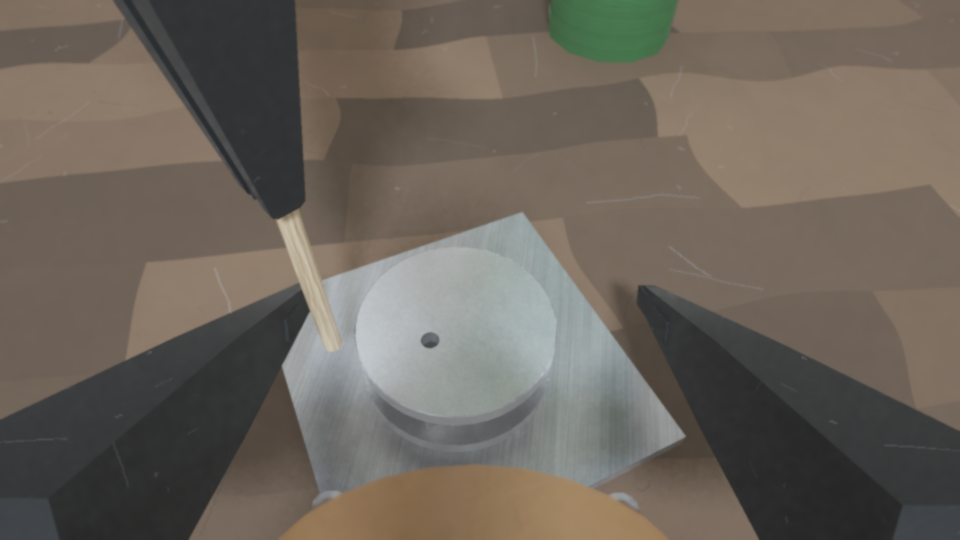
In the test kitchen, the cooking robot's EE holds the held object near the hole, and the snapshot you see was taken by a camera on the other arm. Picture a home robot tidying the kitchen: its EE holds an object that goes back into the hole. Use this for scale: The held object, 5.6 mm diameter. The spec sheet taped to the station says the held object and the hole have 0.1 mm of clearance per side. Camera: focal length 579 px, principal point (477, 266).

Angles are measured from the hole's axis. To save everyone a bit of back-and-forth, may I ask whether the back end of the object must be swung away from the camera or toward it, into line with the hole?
Toward

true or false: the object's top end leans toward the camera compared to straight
false

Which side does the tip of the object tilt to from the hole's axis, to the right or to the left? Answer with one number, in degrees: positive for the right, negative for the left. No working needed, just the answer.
+1
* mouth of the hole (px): (430, 340)
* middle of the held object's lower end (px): (332, 344)
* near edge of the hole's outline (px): (432, 348)
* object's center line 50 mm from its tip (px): (290, 225)
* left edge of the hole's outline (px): (420, 342)
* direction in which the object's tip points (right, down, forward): [0.02, 0.67, 0.74]

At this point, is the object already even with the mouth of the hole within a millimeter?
yes
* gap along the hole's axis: 0.3 mm
